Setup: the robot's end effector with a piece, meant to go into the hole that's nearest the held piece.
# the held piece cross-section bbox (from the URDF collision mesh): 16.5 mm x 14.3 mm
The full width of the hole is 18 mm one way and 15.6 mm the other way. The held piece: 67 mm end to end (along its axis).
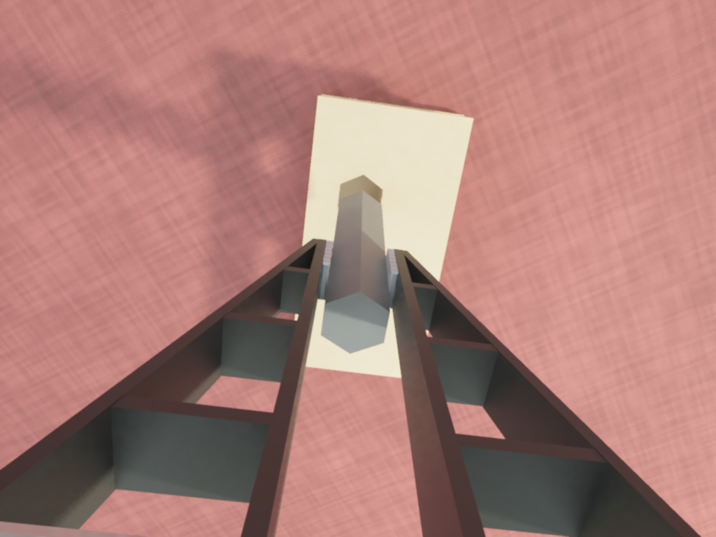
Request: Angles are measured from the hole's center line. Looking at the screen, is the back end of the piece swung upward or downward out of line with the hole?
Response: downward

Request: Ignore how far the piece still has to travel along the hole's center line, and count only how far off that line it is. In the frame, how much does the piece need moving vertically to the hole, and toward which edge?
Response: 2.1 mm, toward the top edge
